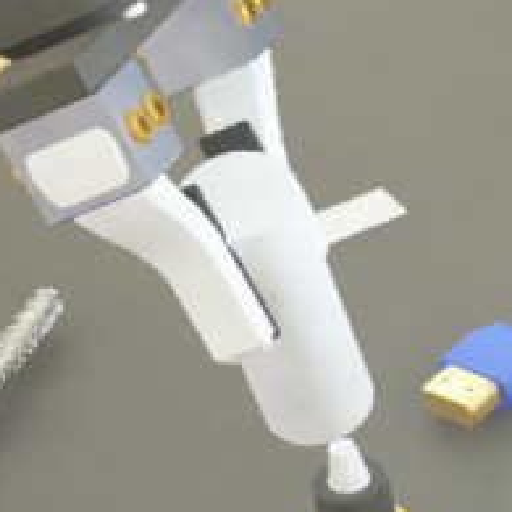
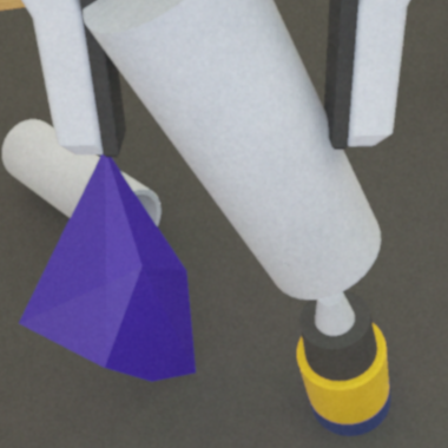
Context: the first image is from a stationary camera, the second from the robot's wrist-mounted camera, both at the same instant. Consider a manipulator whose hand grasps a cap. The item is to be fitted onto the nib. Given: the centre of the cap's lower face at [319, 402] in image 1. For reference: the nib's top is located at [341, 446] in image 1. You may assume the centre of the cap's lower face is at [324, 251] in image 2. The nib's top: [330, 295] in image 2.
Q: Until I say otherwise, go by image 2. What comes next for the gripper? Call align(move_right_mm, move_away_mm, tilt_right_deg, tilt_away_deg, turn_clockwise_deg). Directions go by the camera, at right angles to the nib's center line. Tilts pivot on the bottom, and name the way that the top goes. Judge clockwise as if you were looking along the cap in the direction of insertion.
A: align(-0.4, -2.4, 13, -3, 0)
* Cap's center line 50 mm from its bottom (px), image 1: [244, 221]
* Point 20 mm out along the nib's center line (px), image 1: [322, 363]
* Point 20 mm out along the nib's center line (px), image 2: [317, 228]
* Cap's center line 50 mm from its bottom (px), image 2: [183, 15]
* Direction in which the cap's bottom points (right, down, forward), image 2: [0.44, 0.48, 0.76]
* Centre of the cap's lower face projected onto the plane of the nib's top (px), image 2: [330, 284]
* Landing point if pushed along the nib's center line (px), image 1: [329, 445]
